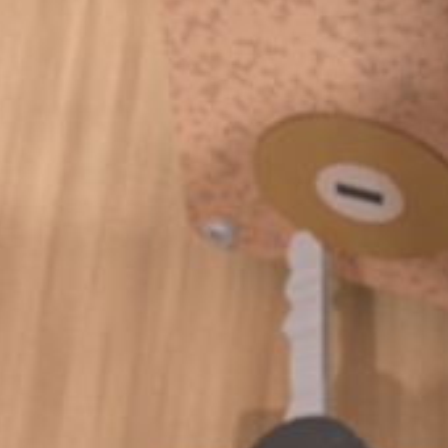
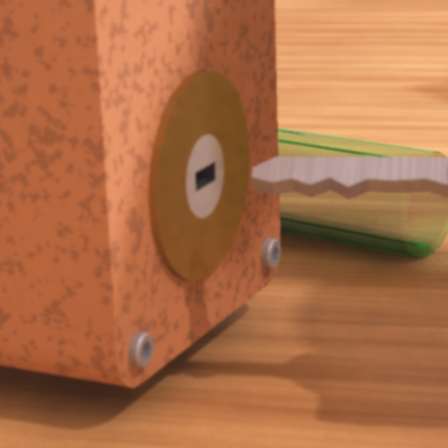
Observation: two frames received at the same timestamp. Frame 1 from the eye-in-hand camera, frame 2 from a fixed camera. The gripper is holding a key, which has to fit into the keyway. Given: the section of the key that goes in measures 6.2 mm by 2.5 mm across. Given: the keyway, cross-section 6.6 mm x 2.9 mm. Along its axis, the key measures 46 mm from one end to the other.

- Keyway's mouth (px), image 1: (359, 193)
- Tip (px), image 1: (305, 237)
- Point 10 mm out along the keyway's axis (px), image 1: (339, 254)
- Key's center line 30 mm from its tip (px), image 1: (304, 443)
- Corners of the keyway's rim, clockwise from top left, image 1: (336, 181), (383, 193), (382, 205), (336, 193)
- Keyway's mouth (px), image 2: (205, 176)
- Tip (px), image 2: (253, 178)
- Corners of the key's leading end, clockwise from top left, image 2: (252, 167), (254, 180), (253, 189), (251, 176)
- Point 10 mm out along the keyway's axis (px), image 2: (267, 182)
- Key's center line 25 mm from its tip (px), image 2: (433, 179)
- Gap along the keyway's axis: 1.0 cm
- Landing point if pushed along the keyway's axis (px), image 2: (190, 172)
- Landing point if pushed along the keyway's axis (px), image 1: (326, 177)
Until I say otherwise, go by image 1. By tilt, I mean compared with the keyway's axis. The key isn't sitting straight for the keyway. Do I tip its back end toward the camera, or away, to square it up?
Away
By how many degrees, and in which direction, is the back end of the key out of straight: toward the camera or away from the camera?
3°, toward the camera
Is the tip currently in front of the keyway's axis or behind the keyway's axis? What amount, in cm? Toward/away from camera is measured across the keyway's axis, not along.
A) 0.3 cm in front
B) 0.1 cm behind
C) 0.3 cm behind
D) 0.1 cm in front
D
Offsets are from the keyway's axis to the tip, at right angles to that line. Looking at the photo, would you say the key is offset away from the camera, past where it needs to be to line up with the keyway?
No
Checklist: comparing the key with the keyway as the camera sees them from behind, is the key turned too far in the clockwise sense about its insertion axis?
No
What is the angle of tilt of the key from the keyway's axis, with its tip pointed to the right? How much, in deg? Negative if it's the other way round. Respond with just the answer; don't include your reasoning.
-16
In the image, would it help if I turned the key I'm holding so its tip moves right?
Yes
